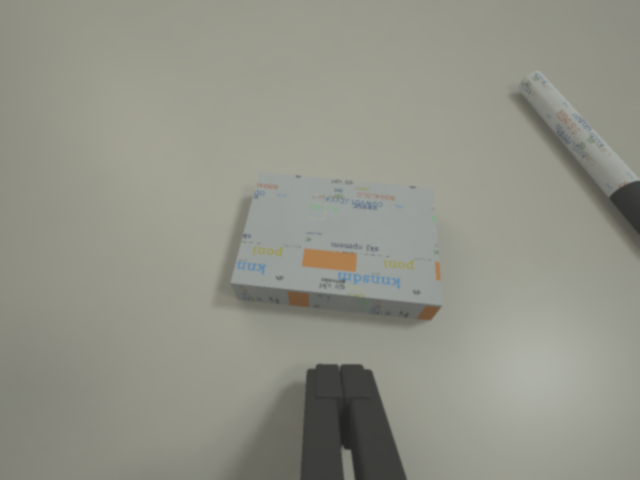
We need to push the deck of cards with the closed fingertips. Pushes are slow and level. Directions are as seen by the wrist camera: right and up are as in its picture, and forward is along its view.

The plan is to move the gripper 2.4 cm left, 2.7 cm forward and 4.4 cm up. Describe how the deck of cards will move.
It slides, and turns clockwise by about 20° (seen from above).

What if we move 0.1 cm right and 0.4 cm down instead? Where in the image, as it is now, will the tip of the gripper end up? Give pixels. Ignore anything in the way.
(341, 396)

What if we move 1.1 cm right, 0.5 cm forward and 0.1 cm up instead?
(364, 379)
